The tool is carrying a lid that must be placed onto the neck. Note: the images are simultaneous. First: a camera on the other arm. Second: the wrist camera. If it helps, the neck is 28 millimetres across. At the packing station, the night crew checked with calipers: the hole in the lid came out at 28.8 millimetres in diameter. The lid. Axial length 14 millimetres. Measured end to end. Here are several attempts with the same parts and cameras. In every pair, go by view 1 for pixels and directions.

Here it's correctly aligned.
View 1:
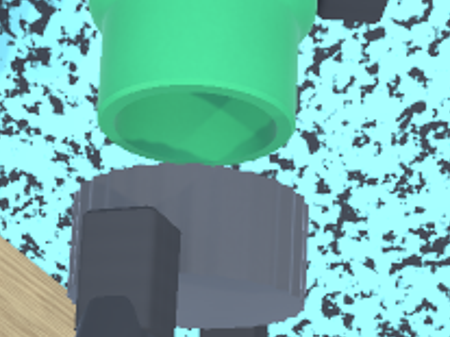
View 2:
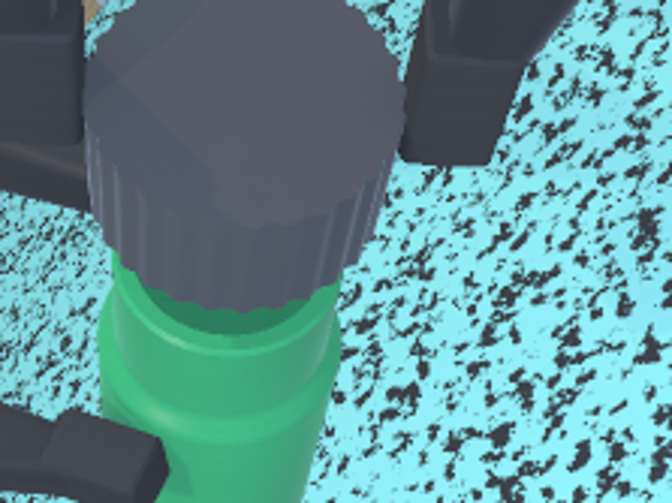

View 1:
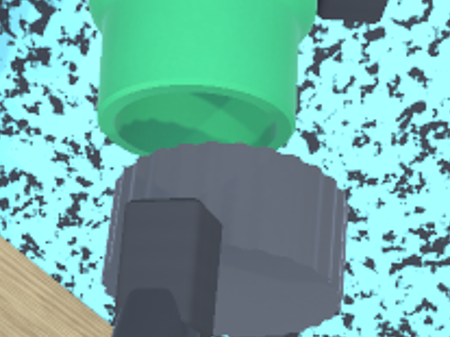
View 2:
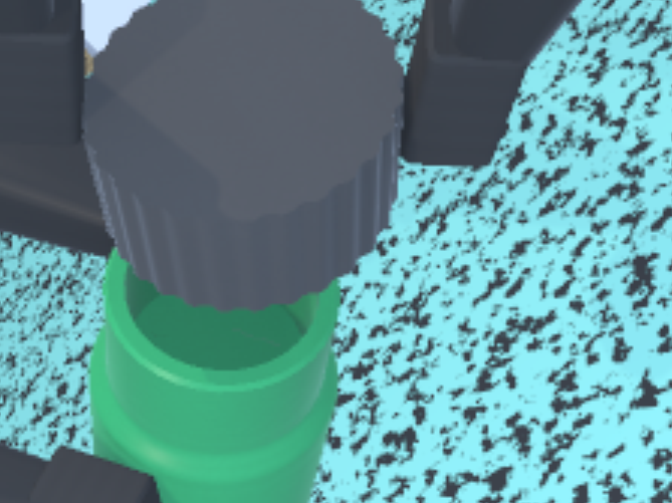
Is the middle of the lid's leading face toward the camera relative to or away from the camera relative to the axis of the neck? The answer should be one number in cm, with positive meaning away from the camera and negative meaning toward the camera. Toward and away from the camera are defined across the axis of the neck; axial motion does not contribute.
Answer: 0.0
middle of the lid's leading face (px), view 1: [229, 205]

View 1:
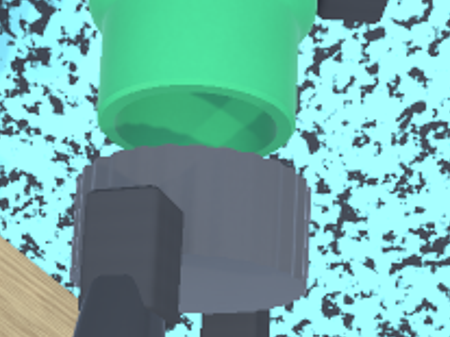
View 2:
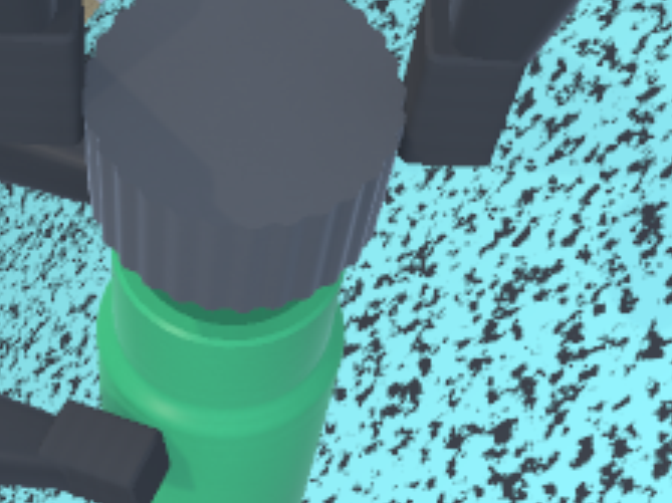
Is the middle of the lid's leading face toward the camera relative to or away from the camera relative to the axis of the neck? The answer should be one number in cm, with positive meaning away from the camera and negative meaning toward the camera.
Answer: 0.0
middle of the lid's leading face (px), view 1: [193, 191]

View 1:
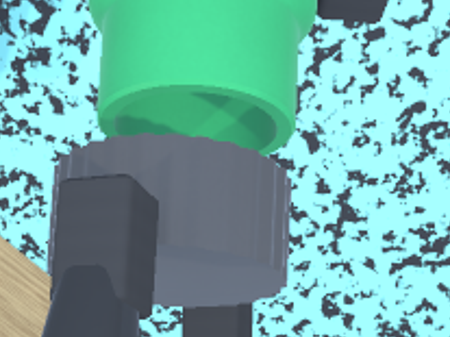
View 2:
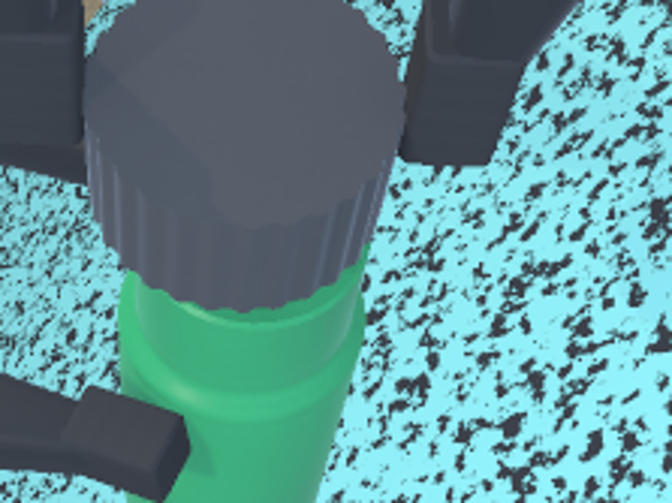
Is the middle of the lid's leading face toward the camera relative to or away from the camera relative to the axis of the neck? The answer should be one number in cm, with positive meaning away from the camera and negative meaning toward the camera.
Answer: -0.2
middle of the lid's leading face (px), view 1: [172, 182]

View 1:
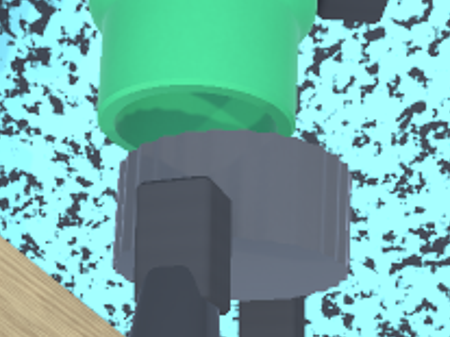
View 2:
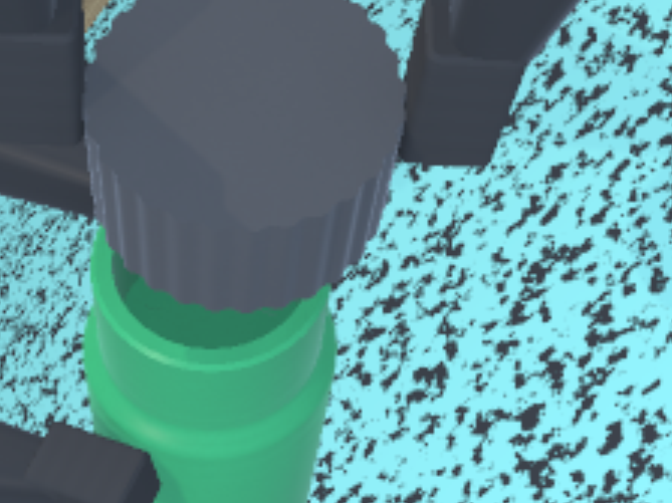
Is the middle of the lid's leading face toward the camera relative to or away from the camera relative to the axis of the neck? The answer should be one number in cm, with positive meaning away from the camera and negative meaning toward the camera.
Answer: 0.1
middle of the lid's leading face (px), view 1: [233, 178]

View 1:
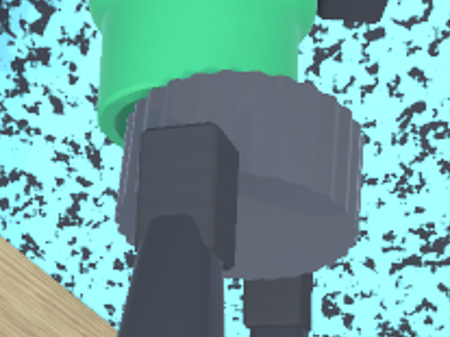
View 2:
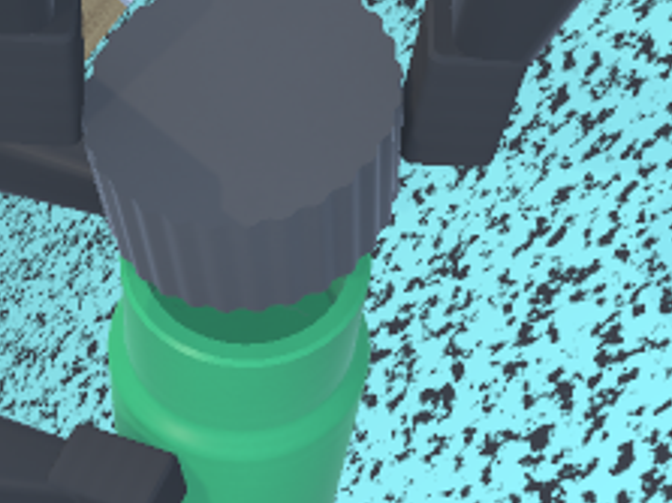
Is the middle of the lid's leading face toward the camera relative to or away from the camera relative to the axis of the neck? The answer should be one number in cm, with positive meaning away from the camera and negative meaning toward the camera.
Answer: -0.2
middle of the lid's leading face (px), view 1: [243, 141]
